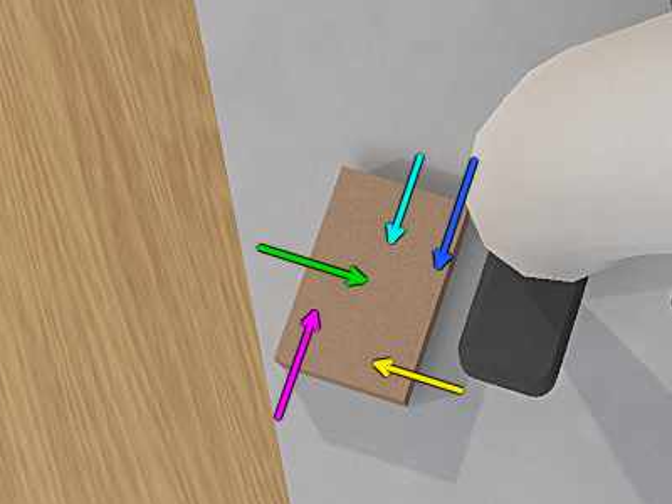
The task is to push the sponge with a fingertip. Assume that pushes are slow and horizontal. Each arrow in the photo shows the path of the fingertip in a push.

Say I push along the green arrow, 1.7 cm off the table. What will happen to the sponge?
It slides along with almost no turn.
